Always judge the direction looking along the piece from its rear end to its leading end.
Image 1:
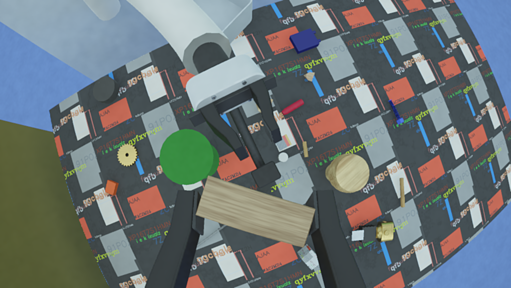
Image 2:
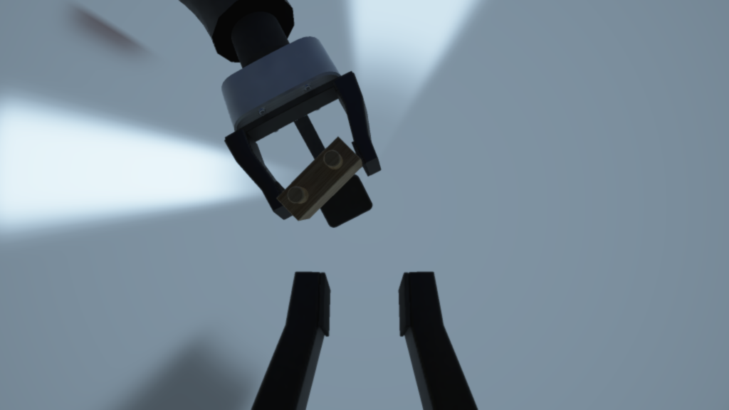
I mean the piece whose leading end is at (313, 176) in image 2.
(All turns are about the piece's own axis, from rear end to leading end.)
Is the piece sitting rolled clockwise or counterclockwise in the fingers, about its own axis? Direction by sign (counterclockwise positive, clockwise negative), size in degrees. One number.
-17
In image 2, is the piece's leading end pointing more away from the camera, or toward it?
toward
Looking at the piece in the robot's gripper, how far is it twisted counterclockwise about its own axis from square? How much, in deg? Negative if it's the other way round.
-17
